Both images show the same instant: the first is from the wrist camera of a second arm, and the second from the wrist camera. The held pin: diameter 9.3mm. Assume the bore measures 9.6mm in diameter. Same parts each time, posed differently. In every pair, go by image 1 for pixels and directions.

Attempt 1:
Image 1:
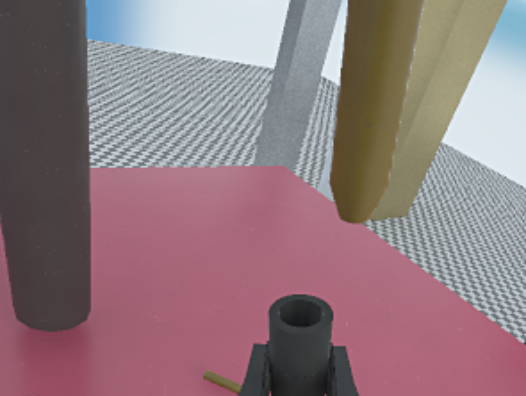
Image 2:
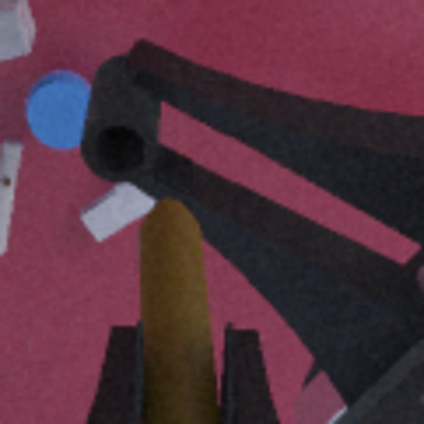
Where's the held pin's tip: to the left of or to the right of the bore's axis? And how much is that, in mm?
8.5 mm right
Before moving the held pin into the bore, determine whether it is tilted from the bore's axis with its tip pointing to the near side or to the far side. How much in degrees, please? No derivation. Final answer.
3 deg to the far side
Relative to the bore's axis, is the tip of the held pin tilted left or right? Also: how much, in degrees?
2 deg left
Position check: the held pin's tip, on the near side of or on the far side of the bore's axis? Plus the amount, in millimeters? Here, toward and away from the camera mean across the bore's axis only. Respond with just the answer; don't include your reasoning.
5.3 mm to the near side

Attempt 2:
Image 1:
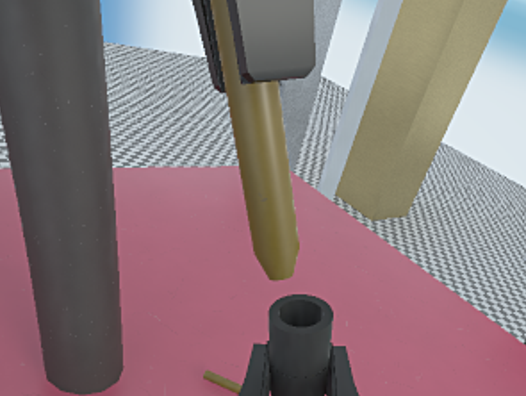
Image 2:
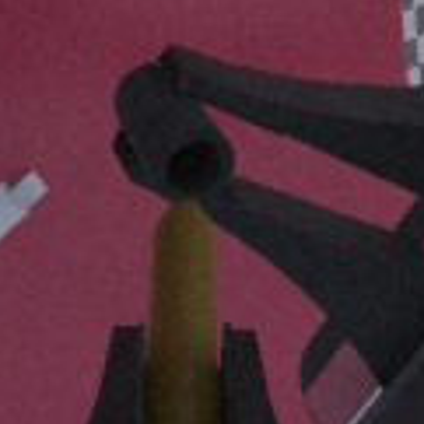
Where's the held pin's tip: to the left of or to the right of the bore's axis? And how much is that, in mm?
4.3 mm left
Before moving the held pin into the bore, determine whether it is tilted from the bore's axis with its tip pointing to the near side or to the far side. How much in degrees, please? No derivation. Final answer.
17 deg to the near side
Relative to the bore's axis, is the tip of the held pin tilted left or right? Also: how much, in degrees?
9 deg right
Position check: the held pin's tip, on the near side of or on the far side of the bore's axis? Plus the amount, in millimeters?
2.2 mm to the far side

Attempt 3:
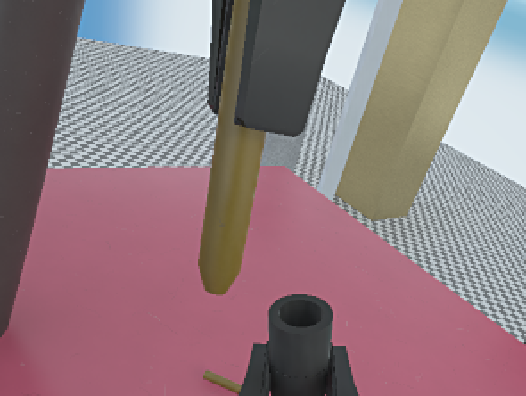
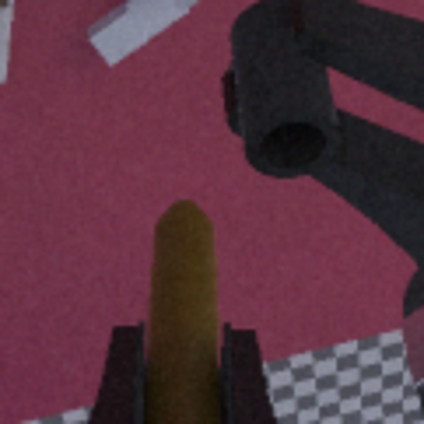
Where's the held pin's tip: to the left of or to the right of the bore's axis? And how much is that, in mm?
18.3 mm left
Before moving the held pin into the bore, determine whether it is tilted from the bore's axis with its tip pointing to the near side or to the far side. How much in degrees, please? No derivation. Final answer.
11 deg to the near side
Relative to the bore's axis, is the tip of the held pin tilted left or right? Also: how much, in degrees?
13 deg left
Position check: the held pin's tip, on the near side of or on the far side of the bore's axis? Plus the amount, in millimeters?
8.4 mm to the far side

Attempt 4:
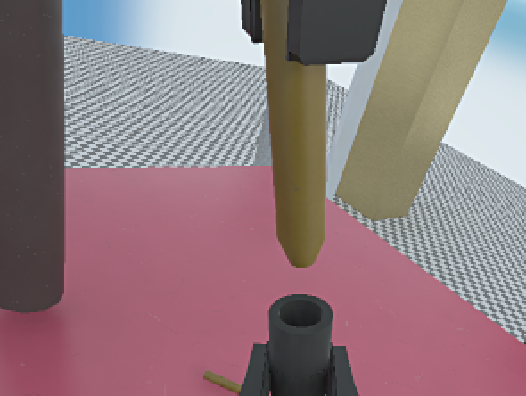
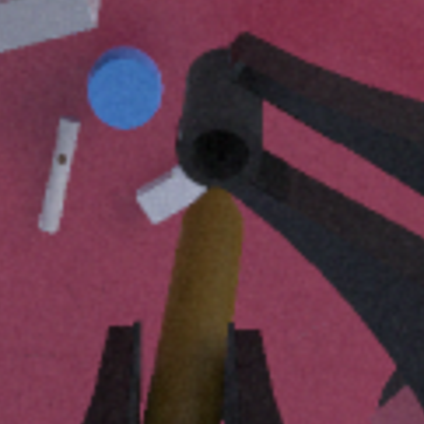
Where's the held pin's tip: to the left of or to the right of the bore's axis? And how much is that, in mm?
0.1 mm left
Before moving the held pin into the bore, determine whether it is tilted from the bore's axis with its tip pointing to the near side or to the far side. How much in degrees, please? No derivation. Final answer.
2 deg to the near side
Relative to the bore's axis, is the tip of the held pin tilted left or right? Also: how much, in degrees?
3 deg right
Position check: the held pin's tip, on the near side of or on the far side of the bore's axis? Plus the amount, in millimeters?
0.0 mm
